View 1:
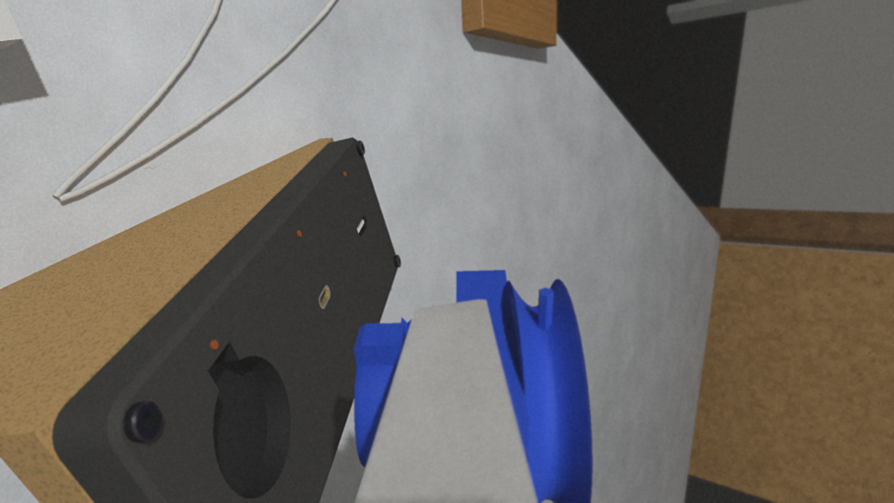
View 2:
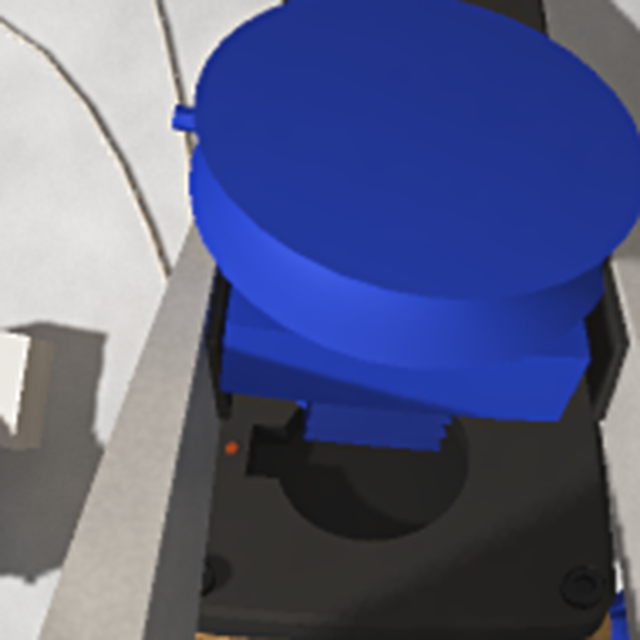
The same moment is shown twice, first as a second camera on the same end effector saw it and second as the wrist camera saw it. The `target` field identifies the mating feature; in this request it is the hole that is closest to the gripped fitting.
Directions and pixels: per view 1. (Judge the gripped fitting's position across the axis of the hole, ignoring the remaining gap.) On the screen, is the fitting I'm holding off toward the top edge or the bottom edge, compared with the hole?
top
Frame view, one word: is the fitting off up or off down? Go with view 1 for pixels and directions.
up
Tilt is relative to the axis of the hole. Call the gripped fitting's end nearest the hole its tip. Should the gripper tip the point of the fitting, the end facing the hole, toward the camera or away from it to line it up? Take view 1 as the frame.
Away from it
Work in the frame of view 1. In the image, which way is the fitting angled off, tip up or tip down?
Tip up
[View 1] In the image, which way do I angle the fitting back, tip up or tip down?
Tip down
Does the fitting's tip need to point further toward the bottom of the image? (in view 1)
Yes
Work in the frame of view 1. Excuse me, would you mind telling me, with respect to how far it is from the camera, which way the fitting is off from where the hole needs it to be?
Too far from the camera
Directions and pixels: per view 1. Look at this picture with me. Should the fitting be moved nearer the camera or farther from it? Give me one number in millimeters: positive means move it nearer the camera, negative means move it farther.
+2.2 mm
